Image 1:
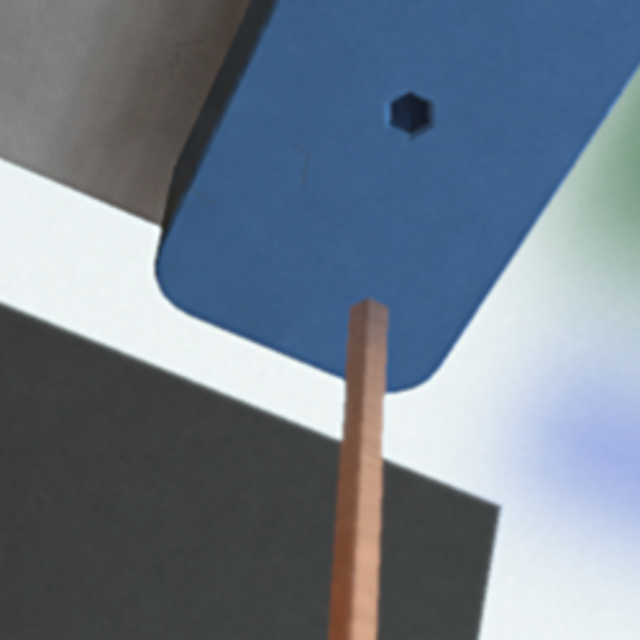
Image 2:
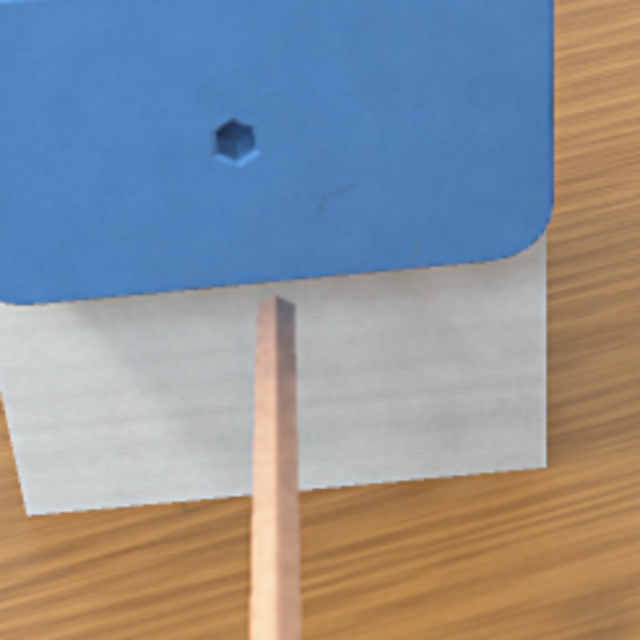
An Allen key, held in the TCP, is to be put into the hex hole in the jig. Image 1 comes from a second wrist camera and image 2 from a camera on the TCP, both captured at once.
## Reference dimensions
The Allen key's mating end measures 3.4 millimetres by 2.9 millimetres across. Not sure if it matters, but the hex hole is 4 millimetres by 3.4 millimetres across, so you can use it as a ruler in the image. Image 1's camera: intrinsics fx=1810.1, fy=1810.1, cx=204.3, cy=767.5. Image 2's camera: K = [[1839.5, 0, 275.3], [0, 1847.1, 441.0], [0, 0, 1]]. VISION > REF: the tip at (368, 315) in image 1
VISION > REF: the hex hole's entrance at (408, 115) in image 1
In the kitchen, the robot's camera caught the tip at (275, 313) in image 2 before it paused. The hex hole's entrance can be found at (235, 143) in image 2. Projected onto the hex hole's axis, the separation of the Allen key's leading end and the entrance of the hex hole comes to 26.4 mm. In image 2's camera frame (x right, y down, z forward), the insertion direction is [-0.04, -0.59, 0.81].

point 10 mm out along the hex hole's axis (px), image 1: (404, 179)
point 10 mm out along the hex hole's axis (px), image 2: (237, 198)
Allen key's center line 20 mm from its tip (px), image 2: (275, 471)
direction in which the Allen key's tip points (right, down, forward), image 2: [0.00, -0.59, 0.81]
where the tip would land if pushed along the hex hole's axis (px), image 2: (264, 153)
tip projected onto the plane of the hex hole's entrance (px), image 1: (382, 133)
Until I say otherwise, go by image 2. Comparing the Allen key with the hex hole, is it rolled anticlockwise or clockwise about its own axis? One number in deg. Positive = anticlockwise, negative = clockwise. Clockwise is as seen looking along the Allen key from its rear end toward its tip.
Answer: -5
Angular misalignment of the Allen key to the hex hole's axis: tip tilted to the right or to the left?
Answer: right
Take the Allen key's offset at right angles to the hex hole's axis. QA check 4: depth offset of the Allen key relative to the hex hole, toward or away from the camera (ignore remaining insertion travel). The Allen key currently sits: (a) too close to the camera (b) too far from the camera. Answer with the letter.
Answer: b
